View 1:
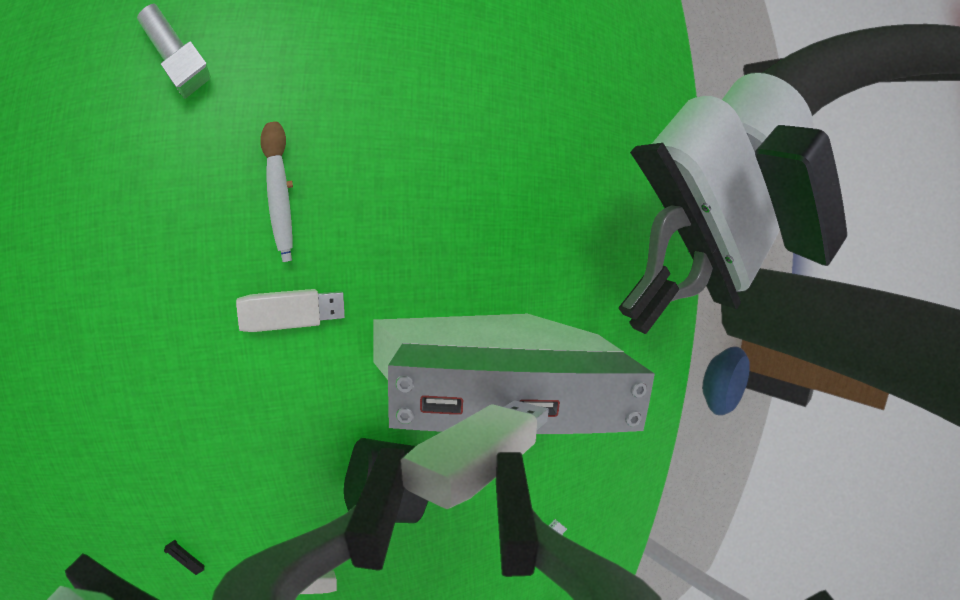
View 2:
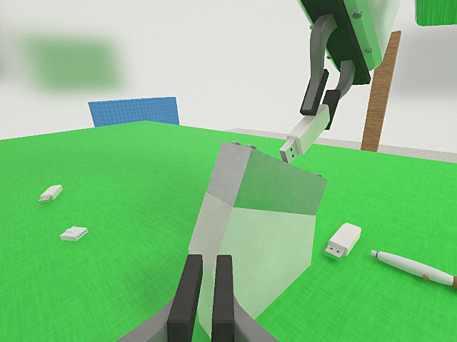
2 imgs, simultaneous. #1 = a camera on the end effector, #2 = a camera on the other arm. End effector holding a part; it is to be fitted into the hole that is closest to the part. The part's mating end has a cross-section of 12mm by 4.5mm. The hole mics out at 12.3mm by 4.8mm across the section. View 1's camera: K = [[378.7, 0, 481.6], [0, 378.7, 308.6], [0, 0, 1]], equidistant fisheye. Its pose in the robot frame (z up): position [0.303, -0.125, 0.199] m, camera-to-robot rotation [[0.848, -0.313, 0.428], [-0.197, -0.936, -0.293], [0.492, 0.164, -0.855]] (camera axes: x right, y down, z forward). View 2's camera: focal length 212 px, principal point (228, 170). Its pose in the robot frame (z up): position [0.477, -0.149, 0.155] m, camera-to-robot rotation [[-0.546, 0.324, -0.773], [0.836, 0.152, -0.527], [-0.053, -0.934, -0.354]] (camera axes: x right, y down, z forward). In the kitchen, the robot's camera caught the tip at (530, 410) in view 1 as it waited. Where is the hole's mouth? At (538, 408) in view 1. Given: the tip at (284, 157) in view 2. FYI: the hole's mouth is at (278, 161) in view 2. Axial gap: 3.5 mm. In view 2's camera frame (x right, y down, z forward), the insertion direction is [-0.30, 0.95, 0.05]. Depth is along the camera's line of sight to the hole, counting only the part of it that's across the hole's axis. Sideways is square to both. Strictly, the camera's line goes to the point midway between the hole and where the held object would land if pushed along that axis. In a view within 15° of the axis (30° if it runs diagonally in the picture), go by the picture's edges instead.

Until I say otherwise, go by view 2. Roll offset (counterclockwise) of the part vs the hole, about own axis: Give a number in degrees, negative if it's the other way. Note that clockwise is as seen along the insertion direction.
2

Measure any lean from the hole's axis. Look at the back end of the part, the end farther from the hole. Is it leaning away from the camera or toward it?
Away

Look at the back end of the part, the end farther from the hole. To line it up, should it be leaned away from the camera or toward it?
Toward it

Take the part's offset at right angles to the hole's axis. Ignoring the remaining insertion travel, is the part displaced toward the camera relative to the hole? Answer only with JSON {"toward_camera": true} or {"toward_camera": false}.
{"toward_camera": false}

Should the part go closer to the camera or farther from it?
Closer

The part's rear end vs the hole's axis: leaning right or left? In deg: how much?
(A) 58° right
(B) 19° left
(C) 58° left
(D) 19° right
D

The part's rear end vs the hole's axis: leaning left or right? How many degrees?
right, 19°
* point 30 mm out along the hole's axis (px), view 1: (560, 456)
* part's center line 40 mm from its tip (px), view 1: (451, 465)
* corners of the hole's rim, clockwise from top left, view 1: (520, 401), (558, 401), (556, 415), (519, 414)
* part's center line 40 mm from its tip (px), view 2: (316, 120)
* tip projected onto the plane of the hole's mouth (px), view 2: (282, 163)
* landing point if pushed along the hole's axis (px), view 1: (528, 406)

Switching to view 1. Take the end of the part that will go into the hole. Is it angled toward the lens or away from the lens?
Away from the lens

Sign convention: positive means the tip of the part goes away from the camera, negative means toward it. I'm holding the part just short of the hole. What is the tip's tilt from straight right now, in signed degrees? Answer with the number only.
18
